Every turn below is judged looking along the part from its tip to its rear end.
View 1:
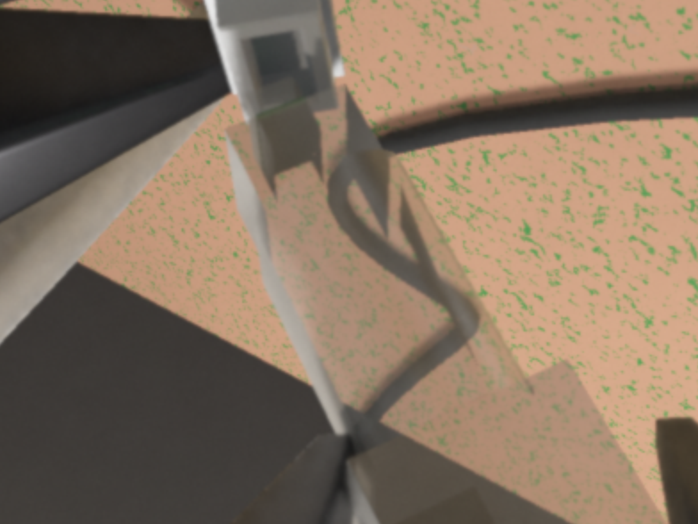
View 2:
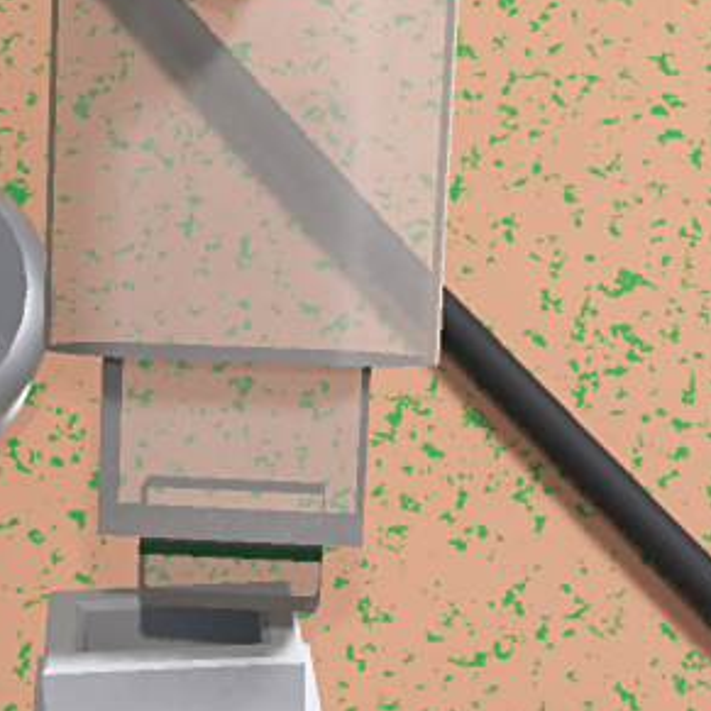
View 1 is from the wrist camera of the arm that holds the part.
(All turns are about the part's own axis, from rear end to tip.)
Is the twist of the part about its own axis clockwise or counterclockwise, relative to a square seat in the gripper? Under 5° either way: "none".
counterclockwise
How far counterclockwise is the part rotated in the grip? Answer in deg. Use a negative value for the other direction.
7
